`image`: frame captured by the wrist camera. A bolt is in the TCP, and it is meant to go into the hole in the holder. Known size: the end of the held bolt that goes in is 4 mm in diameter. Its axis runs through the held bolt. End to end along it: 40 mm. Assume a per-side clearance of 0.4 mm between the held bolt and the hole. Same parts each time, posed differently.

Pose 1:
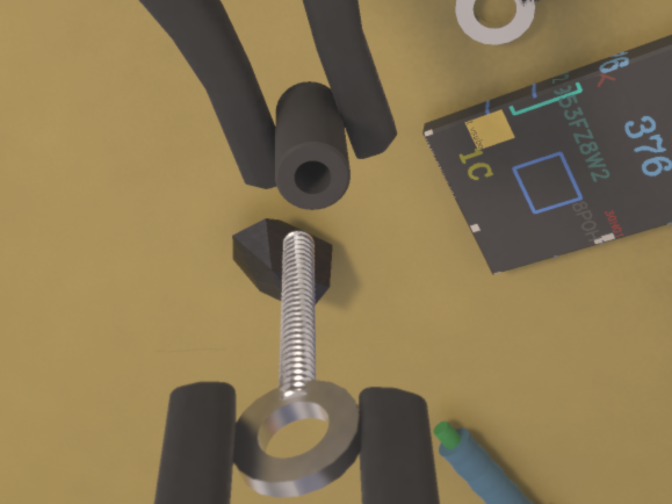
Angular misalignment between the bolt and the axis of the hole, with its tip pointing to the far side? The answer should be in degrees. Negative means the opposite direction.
-7
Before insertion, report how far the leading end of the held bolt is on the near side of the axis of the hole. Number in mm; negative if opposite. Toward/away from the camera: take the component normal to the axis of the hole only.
-5
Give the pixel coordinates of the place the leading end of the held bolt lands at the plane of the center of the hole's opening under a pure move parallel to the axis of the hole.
(297, 208)
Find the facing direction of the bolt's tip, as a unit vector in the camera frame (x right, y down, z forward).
[0.10, -0.52, 0.85]

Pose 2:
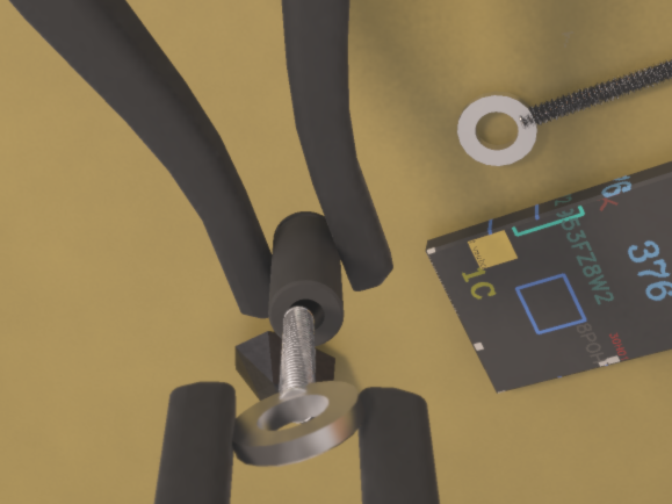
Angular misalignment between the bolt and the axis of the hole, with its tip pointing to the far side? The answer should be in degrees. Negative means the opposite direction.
11
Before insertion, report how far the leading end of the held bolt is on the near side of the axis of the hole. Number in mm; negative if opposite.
1
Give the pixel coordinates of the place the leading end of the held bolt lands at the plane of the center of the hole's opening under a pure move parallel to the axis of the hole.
(299, 310)
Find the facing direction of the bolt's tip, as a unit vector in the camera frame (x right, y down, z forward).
[0.12, -0.16, 0.98]

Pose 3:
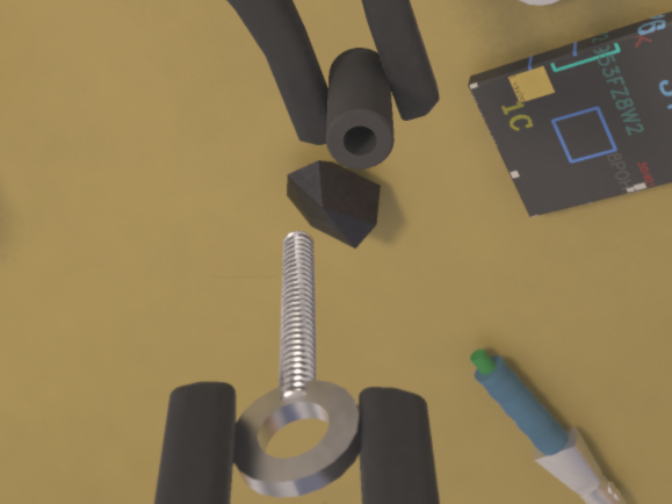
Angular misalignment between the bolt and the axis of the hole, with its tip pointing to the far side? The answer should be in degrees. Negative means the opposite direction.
-3
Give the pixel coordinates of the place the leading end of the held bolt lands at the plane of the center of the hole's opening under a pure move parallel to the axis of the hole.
(306, 138)
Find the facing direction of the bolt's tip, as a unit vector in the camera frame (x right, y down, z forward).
[0.10, -0.52, 0.85]
